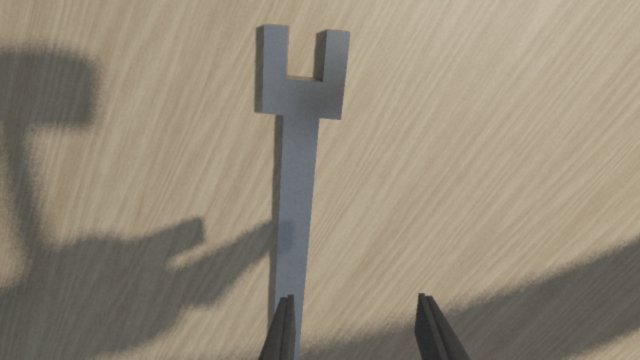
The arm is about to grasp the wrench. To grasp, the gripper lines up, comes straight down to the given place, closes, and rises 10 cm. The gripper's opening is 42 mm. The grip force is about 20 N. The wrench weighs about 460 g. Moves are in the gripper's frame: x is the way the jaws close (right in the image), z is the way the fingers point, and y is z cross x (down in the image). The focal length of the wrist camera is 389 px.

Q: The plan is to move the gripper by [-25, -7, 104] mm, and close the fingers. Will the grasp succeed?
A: Yes.

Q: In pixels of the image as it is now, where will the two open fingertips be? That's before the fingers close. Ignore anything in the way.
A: [263, 174] and [335, 173]

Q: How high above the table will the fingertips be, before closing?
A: 8 mm

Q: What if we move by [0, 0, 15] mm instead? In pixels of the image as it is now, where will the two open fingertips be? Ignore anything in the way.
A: [297, 284] and [407, 283]

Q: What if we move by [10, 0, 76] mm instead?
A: [323, 208] and [403, 207]

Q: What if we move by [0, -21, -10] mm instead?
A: [290, 284] and [429, 282]

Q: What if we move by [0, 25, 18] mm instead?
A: [300, 327] and [401, 326]

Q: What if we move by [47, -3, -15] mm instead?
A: [442, 338] and [579, 336]
